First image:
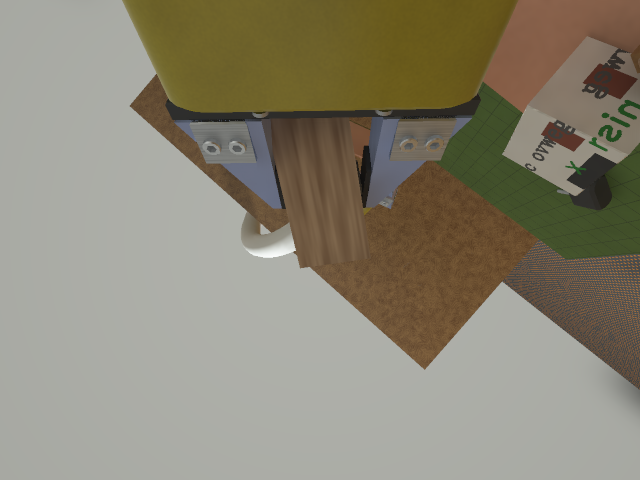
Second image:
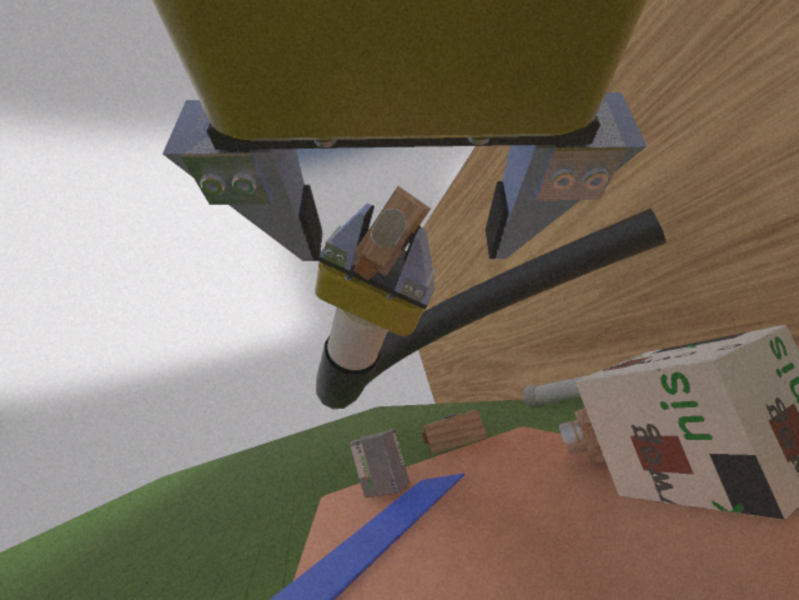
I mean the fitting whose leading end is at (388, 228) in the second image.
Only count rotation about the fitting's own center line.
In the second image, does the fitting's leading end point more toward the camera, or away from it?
Toward

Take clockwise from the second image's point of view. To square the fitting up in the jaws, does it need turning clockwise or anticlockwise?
Anticlockwise

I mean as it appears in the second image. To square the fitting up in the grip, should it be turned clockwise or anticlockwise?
Anticlockwise

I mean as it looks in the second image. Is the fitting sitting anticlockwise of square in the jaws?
No

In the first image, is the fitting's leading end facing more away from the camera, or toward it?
Away
